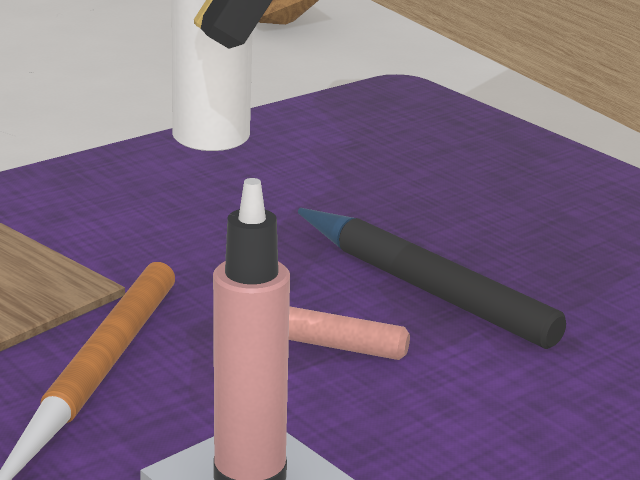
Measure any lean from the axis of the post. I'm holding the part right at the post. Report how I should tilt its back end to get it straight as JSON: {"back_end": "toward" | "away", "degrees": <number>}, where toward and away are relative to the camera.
{"back_end": "away", "degrees": 4}
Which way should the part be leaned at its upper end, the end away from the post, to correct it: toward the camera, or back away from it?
Back away from it
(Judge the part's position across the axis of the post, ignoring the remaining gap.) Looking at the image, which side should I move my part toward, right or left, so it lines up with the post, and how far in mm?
Right, 7 mm
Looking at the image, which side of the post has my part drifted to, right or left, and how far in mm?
Left, 7 mm
